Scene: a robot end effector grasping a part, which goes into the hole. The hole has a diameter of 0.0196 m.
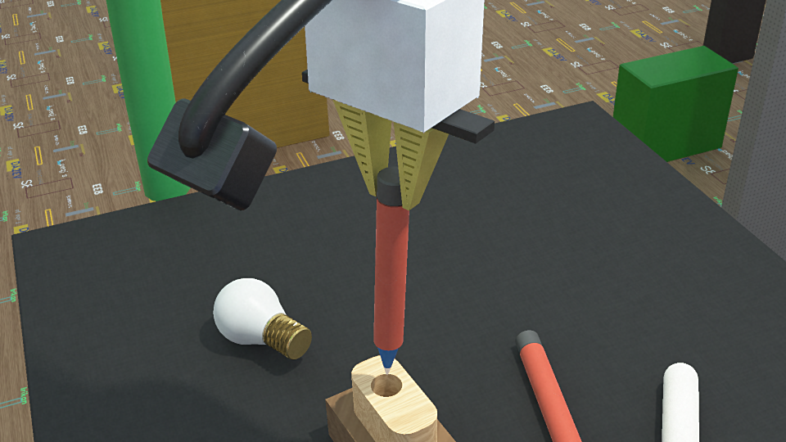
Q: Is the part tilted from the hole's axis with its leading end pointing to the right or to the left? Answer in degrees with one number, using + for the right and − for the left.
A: -3.1
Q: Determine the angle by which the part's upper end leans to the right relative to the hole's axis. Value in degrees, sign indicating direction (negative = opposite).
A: +3.1
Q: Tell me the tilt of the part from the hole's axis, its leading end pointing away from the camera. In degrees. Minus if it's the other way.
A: +0.7
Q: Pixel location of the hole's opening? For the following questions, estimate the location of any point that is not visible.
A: x=386, y=385
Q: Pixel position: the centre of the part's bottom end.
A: x=387, y=373
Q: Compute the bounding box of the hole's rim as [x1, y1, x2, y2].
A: [370, 373, 402, 396]
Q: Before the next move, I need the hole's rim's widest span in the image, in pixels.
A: 32 px
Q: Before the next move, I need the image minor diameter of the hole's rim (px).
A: 23 px
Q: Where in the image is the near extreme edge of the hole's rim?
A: x=387, y=396
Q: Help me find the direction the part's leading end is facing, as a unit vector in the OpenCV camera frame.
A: [-0.03, 0.80, 0.60]
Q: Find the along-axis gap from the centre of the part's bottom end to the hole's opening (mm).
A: 11 mm
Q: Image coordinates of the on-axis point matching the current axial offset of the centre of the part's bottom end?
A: x=386, y=373
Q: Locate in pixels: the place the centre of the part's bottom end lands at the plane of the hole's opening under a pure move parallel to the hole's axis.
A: x=387, y=385
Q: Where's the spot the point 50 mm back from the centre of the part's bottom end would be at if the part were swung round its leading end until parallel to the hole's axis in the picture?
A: x=384, y=312
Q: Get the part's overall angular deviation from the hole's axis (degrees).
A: 3.2°
